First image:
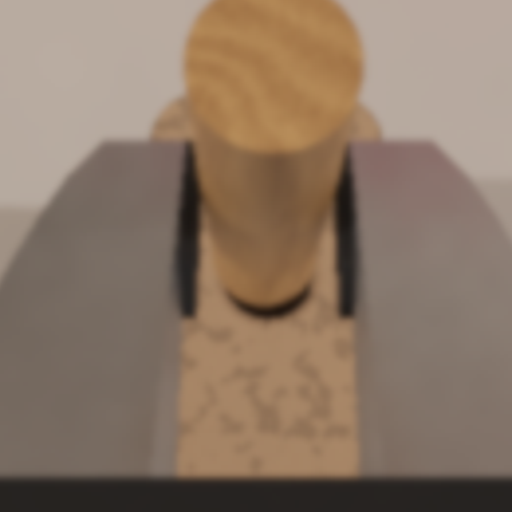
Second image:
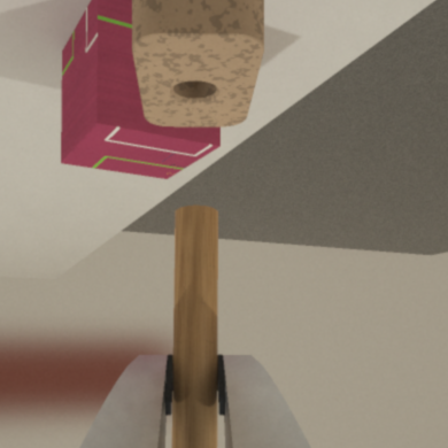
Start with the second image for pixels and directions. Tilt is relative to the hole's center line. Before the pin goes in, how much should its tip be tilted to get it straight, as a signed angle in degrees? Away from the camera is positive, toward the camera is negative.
-5.5°
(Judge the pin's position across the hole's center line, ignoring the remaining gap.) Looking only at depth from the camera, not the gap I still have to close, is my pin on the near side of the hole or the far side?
It's on the near side.
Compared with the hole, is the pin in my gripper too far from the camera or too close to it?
It's too close to the camera.
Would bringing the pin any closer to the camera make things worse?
Yes
